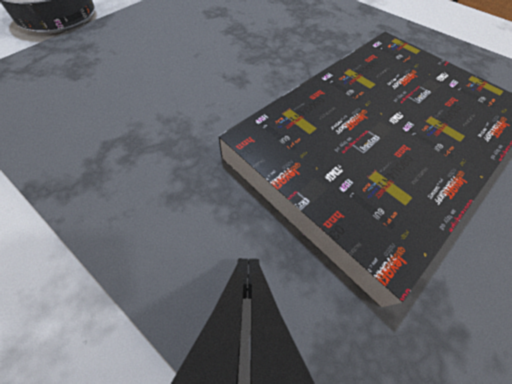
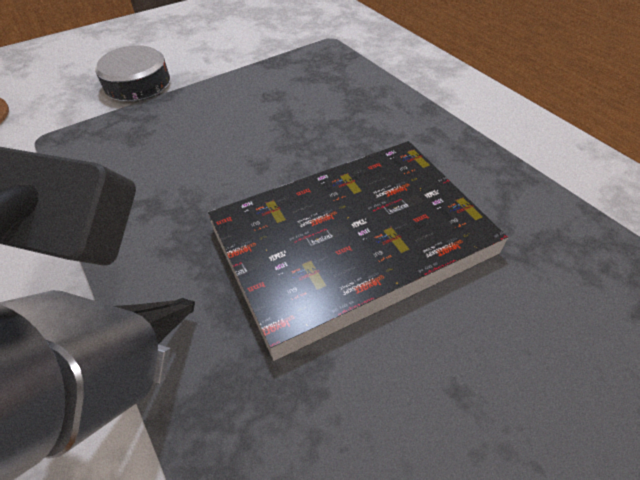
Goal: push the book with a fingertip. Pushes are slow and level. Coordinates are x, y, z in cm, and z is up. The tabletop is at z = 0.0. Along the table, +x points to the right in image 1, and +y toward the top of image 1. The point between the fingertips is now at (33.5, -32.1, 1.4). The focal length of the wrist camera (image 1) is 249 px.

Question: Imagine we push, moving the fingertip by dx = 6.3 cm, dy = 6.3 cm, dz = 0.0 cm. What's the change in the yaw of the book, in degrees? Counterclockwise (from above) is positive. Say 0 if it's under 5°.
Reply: 0

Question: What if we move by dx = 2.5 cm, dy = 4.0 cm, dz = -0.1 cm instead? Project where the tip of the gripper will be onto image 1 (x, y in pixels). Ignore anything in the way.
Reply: (287, 203)

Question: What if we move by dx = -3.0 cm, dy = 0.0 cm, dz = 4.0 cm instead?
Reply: (177, 240)

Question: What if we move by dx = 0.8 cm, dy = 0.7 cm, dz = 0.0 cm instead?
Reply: (262, 253)

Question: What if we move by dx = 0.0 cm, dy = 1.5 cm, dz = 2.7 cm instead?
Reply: (249, 222)
